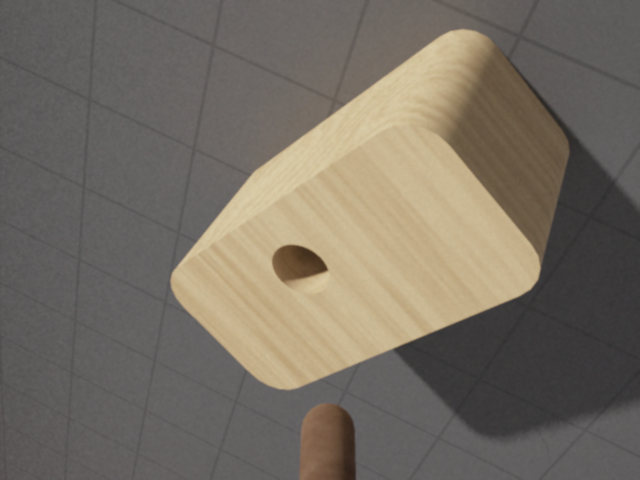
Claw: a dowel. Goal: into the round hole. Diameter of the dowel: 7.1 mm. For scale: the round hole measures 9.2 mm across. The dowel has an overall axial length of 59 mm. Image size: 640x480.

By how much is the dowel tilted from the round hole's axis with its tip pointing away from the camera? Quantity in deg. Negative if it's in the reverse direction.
8
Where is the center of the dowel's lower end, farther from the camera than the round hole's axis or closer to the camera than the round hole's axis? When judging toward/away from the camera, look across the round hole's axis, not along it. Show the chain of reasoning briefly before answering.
Tip at (328, 410), round hole at (300, 269)
Gap along the axis ≈ 16.4 mm
Pushed straight in, it lands at (366, 329)
Its miss has a component of 21.1 px farther from the camera
Scale that way ≈ 4.61 px/mm
Offset = 21.1 / 4.61 = 4.6 mm
Final answer: farther
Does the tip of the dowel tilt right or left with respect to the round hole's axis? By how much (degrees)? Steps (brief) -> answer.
Tip at (328, 410)
10 mm back along its center line: (327, 472)
If it were straight, that would be at (300, 468)
The difference has a component of 25.4 px right
At about 7.98 px/mm, that's 25.4 / 7.98 = 3.2 mm
Its tail end leans asin(3.2 / 10) = 19° that way, so its tip points left
Final answer: left, 19°
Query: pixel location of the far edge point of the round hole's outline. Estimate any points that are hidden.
(291, 288)
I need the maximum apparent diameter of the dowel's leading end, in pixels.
24 px
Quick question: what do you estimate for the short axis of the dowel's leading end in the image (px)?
16 px
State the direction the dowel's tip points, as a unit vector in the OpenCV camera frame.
[0.02, -0.61, 0.79]
